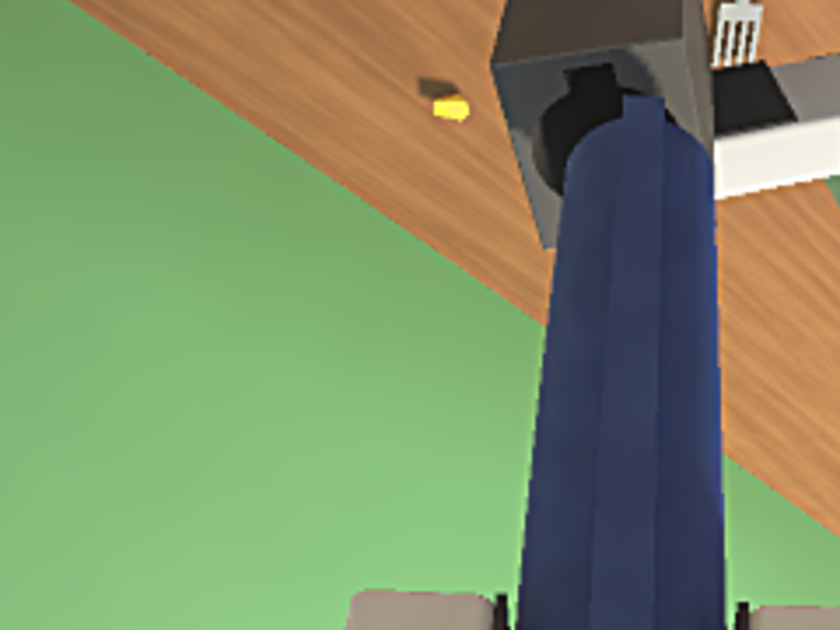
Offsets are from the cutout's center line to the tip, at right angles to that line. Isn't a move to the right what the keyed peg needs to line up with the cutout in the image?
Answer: No
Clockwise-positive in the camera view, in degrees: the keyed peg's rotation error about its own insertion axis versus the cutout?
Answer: 12°
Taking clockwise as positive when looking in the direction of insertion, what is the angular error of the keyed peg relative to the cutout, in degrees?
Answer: 12°
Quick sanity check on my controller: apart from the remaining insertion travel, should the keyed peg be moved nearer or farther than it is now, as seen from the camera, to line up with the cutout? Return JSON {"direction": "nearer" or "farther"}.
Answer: {"direction": "farther"}
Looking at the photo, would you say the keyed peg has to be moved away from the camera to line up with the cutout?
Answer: Yes
